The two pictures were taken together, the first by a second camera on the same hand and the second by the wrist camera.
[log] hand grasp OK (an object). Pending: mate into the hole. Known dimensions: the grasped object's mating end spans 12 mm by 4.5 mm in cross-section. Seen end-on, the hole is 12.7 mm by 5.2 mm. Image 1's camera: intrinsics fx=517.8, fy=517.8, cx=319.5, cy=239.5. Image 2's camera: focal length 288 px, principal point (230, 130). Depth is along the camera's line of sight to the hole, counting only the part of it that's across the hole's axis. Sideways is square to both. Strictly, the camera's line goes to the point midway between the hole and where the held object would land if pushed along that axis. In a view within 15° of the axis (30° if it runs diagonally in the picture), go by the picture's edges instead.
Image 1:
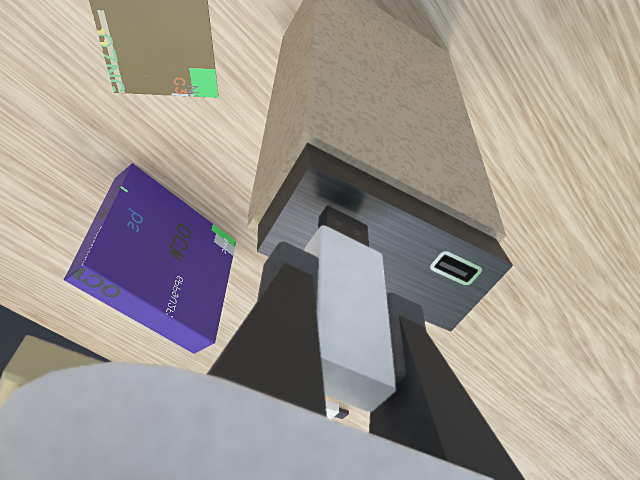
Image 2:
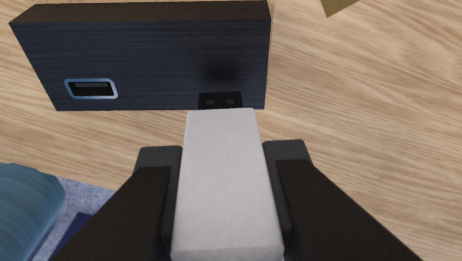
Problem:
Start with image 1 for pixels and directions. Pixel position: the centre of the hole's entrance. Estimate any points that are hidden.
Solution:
(456, 268)

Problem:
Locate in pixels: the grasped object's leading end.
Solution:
(343, 220)

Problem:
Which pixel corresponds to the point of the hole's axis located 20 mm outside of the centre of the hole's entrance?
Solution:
(479, 316)

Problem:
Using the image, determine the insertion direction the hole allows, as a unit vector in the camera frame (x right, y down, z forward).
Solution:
[-0.08, -0.56, 0.82]

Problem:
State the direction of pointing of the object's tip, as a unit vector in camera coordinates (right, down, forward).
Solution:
[0.03, -0.61, 0.79]

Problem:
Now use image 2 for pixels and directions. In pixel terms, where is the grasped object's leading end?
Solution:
(220, 98)

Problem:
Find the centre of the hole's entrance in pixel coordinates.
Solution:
(91, 88)

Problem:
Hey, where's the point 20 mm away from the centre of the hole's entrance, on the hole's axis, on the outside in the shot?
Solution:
(62, 134)

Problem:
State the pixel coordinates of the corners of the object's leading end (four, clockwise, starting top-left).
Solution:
(198, 92), (240, 90), (240, 104), (200, 105)

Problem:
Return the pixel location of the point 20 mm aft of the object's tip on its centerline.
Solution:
(222, 141)

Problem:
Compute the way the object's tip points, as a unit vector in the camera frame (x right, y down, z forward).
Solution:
[-0.05, -0.60, 0.80]

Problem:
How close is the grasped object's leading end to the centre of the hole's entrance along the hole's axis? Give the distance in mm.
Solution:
4.4 mm

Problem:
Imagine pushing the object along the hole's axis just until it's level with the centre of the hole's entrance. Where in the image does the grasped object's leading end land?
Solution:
(220, 89)

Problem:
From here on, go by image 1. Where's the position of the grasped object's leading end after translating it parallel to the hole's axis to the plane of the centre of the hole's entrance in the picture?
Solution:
(341, 211)

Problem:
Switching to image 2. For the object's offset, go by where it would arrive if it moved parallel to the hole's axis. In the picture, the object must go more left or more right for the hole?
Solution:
More left

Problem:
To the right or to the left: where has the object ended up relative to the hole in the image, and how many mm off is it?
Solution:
To the right, 35.5 mm

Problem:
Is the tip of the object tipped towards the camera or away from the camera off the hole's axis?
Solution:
away

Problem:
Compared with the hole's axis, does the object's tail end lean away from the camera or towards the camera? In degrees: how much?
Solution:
7° towards

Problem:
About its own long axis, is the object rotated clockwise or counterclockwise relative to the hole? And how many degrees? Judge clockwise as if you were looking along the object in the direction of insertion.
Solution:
0°
